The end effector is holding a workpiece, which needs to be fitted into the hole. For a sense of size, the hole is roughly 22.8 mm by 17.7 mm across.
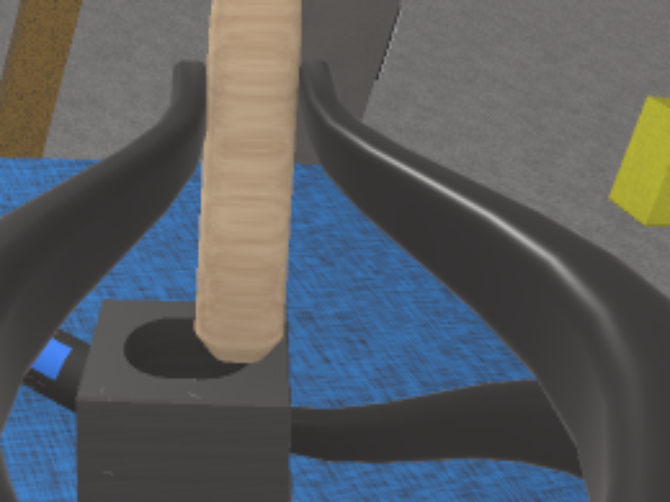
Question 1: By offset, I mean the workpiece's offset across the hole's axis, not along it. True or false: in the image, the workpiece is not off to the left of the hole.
True

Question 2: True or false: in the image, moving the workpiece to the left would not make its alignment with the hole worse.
True

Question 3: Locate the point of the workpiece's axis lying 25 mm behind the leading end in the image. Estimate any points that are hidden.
[245, 213]

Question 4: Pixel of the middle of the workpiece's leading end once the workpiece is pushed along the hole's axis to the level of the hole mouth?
[238, 354]

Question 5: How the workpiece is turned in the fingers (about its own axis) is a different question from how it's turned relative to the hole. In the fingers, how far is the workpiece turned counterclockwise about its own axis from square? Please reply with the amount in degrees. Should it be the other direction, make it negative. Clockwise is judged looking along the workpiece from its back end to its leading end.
0.0

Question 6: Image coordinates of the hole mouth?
[189, 346]

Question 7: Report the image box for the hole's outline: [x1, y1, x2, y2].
[123, 317, 254, 379]

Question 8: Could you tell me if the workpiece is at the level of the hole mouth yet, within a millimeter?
yes

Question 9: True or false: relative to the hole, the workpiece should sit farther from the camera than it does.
True

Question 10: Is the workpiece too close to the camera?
Yes.

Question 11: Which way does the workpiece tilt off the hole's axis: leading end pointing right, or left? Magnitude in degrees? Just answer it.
2.4° left

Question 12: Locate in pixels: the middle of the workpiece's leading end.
[238, 352]

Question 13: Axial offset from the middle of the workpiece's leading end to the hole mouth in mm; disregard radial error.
0.4 mm

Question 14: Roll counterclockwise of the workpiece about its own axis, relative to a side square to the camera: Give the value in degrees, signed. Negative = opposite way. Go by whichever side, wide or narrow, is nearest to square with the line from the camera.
+3.6
